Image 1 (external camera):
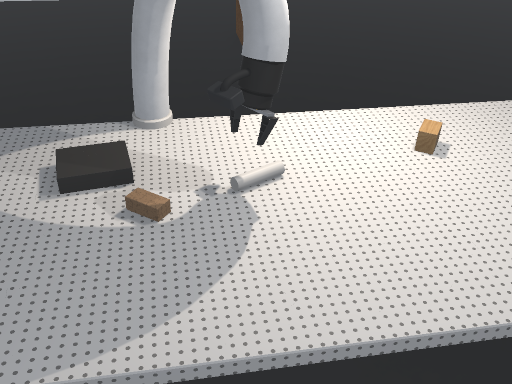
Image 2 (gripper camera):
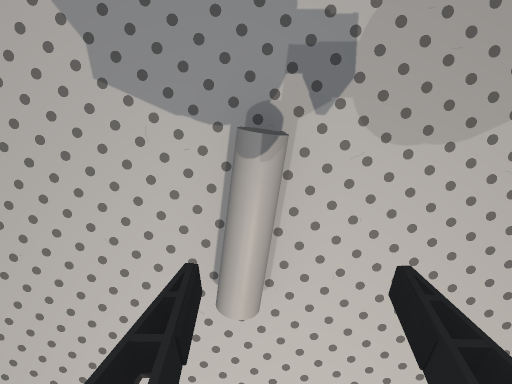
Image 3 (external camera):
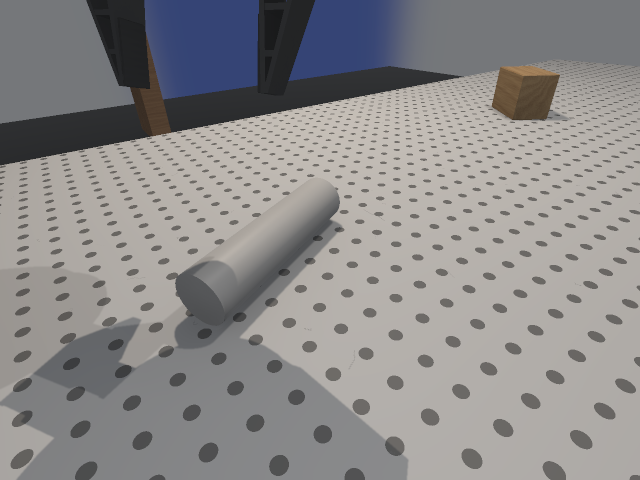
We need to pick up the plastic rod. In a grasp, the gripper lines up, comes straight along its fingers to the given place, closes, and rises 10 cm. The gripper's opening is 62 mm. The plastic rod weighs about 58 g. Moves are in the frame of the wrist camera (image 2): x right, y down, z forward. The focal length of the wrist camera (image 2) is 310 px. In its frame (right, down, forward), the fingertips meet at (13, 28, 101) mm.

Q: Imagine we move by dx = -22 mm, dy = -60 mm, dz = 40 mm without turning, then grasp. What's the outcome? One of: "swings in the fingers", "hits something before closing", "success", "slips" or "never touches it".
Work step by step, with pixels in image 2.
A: Open fingertips: (168, 123) and (304, 122)
Their height above the table: 36 mm
Way in: clear.
Between the pads: nothing. They close 27 mm to the side of it.
Answer: never touches it

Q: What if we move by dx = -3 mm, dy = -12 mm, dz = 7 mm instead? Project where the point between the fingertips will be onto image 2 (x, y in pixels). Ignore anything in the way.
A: (283, 238)

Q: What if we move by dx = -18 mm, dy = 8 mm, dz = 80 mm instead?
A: (246, 253)

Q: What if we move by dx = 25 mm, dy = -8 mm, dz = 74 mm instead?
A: (323, 228)

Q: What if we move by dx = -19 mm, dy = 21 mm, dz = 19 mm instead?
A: (240, 319)

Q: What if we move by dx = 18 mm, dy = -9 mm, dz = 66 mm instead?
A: (314, 227)

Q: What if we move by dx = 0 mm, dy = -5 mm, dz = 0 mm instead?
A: (295, 262)

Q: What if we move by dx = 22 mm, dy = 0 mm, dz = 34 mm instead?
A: (336, 256)

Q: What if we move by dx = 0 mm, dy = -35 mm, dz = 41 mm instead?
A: (284, 177)
